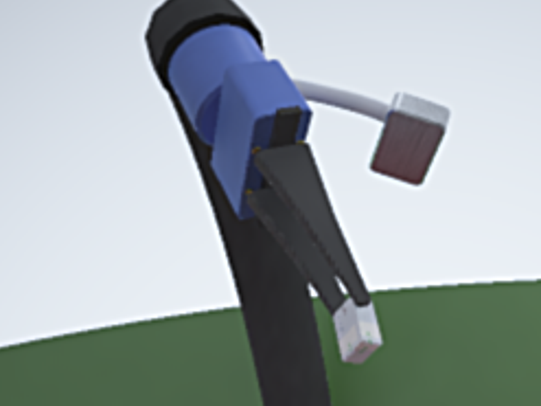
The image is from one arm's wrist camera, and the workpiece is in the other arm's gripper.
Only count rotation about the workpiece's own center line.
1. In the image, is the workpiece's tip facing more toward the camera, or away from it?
toward
